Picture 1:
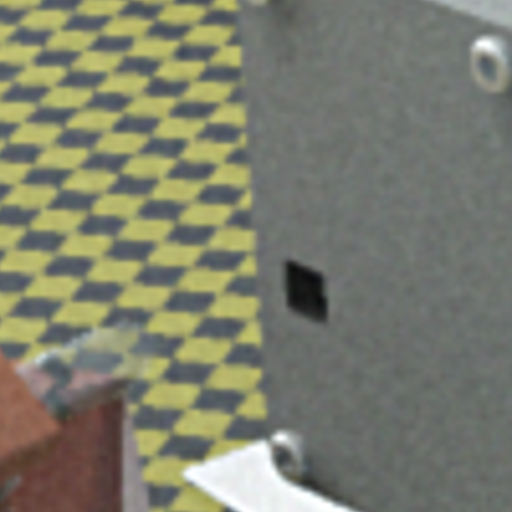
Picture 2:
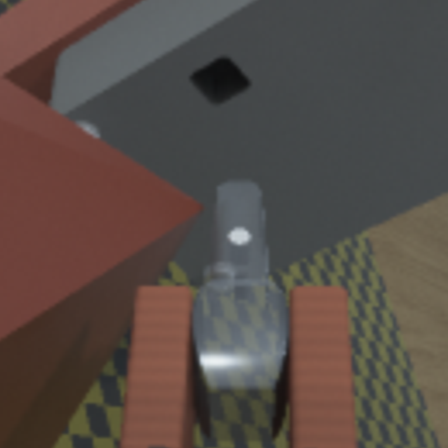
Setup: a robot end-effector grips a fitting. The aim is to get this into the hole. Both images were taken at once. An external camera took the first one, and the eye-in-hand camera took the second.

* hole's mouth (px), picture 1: [305, 292]
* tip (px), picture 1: [149, 343]
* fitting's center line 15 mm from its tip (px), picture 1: [65, 383]
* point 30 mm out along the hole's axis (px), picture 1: [144, 370]
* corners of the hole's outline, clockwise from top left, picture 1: [285, 260], [323, 276], [326, 324], [288, 308]
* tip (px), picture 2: [238, 188]
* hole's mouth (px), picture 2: [220, 81]
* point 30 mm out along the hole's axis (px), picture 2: [219, 205]
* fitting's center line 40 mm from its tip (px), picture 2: [241, 403]
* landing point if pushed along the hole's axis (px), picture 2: [237, 70]
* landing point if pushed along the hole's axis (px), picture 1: [303, 269]

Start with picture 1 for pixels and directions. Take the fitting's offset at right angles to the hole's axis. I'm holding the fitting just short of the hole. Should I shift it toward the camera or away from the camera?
I should shift it away from the camera.

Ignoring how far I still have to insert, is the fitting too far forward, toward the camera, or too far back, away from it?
It's too far forward.

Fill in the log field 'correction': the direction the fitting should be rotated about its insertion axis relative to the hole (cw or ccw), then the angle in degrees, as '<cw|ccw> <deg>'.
ccw 34

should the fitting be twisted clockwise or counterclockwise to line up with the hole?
counterclockwise

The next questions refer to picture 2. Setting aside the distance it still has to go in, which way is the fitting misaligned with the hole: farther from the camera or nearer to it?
Nearer

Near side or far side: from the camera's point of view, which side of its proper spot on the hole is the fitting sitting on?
Near side
